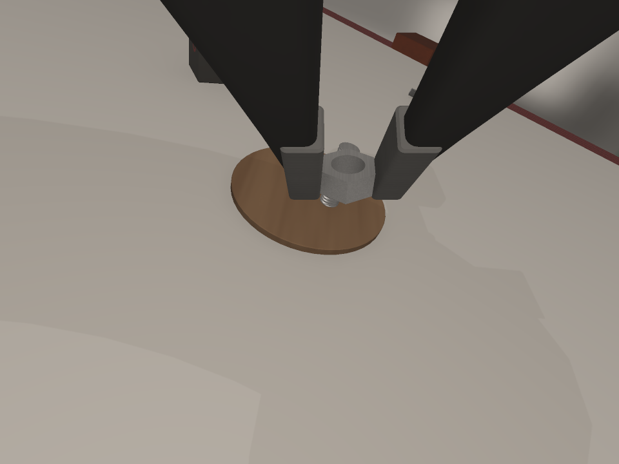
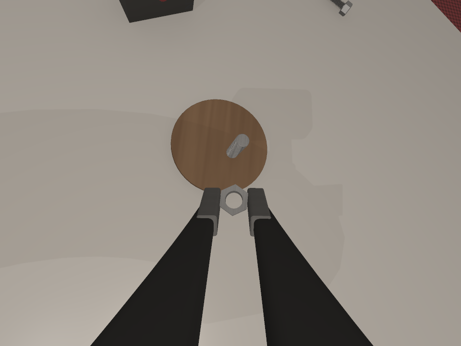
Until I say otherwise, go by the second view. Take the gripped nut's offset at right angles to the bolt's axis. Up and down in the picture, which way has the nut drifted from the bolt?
Down
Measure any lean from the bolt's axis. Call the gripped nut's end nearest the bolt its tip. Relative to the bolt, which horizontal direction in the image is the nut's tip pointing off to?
Right
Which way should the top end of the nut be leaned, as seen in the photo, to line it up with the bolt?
Right
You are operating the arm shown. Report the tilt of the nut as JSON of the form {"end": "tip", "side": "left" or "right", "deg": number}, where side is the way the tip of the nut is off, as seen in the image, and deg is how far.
{"end": "tip", "side": "right", "deg": 15}
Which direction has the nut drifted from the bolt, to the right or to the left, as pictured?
It has drifted to the left.
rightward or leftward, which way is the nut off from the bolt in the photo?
leftward
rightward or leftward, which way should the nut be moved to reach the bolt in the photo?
rightward
